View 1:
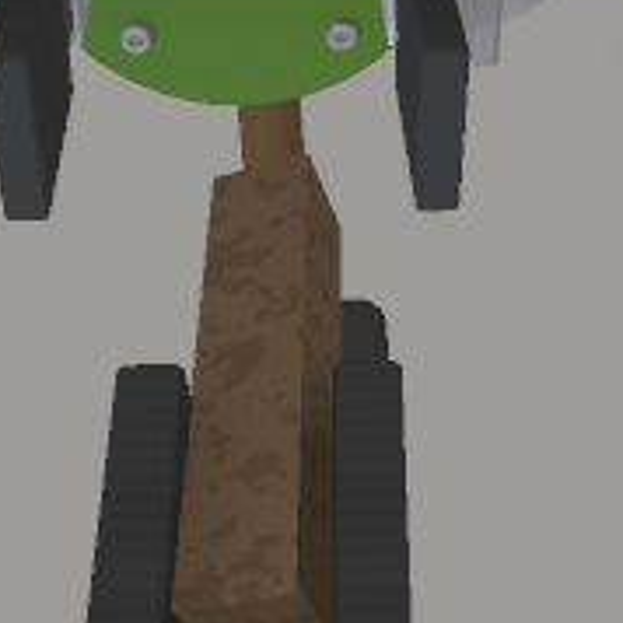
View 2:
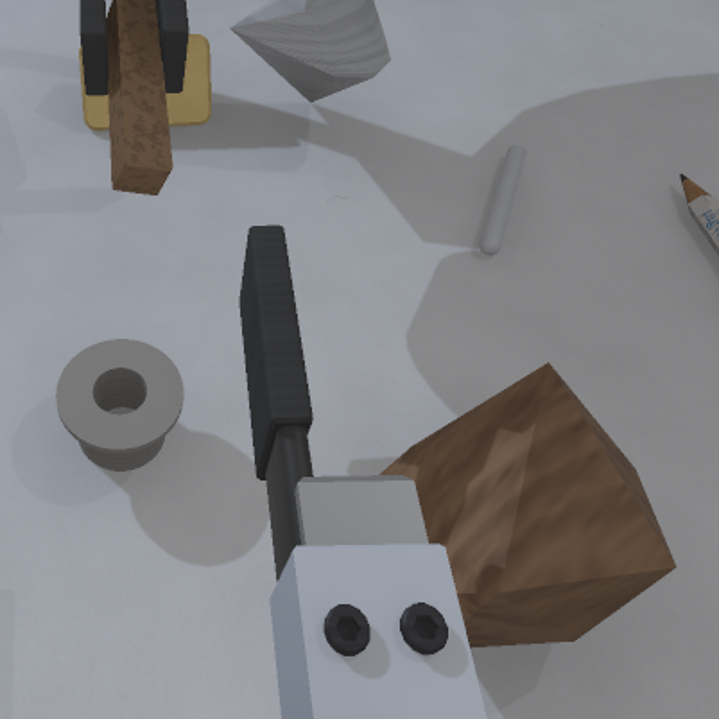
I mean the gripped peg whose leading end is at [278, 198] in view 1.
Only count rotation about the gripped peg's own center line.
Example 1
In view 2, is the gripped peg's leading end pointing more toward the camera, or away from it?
Toward
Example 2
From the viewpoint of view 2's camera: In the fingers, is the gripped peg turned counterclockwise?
No
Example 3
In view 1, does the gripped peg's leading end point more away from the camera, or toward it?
Away
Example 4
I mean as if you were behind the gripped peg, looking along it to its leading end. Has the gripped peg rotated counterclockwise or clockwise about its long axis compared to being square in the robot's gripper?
Counterclockwise
